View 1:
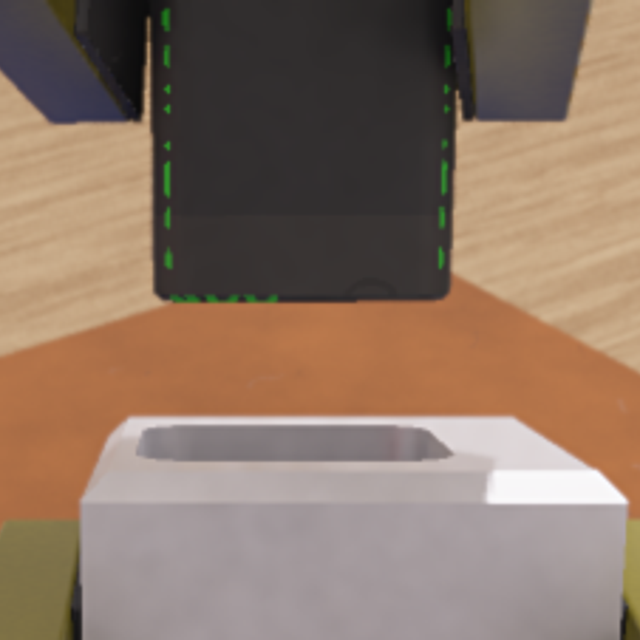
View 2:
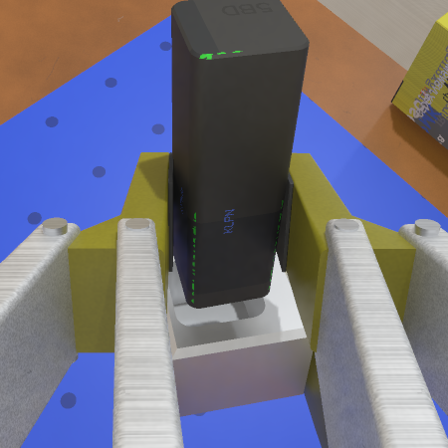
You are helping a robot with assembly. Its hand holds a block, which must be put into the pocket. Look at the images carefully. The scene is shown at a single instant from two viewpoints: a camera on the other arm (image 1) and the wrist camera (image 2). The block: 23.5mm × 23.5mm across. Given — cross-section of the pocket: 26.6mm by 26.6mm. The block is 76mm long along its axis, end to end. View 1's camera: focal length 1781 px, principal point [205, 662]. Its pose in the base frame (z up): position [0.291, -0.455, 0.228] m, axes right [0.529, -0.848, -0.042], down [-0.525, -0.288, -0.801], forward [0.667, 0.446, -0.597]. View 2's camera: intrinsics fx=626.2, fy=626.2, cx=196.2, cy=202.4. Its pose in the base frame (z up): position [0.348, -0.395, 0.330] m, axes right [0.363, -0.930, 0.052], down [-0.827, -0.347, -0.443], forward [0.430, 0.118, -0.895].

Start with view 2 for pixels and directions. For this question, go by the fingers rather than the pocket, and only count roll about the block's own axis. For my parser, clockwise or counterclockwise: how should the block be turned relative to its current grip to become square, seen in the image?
clockwise

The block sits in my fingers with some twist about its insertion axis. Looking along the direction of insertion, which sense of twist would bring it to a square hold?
Clockwise

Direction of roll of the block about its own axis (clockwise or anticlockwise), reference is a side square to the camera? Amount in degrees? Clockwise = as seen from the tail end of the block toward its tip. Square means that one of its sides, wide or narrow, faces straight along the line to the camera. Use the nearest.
anticlockwise, 18°

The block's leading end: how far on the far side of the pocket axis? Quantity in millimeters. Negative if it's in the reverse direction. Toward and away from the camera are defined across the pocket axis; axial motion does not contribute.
-5.7

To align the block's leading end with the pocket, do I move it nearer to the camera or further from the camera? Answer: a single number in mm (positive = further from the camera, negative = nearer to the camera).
5.7

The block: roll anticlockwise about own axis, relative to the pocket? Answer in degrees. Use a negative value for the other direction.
1

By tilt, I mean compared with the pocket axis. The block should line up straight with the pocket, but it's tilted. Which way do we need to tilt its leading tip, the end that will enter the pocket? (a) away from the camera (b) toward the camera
b

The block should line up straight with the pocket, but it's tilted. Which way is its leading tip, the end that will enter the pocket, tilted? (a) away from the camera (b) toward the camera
a

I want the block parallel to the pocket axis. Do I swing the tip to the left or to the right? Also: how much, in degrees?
right, 1°
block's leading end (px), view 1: [294, 290]
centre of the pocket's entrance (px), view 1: [290, 441]
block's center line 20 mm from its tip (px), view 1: [297, 35]
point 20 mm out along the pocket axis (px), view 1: [292, 207]
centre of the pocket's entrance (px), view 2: [214, 287]
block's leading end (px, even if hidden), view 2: [220, 271]
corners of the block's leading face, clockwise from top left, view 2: [173, 248], [247, 237], [270, 295], [190, 309]
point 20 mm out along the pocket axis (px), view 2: [216, 239]
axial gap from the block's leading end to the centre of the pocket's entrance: 13.3 mm
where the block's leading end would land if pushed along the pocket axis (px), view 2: [218, 302]
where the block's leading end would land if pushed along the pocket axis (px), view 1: [292, 449]

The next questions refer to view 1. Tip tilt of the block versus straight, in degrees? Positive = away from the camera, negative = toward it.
+3°

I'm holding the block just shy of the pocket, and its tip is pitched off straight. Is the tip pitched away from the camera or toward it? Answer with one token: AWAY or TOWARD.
AWAY
